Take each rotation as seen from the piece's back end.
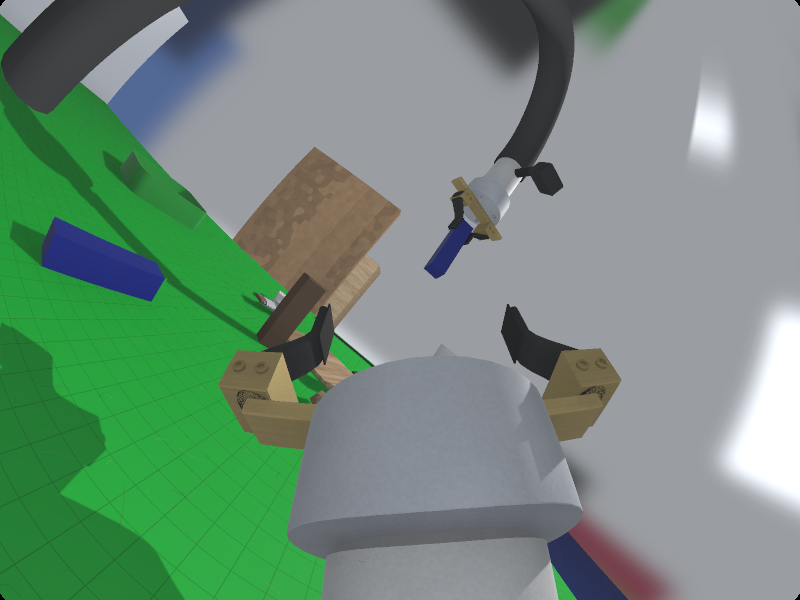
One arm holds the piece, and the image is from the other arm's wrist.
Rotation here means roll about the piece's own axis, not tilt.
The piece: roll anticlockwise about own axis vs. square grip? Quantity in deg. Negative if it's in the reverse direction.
-15
